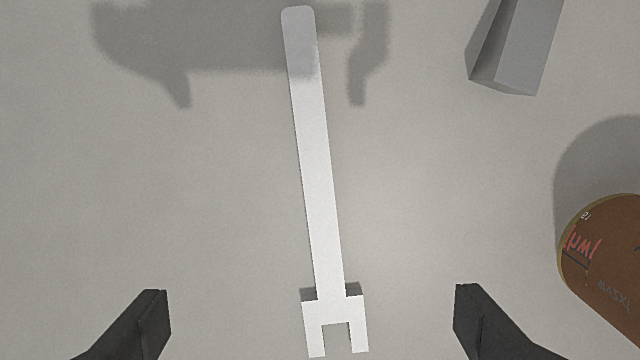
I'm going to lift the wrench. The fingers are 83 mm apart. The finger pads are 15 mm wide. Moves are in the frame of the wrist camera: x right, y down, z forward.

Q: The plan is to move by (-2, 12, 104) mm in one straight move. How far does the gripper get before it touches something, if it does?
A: All the way
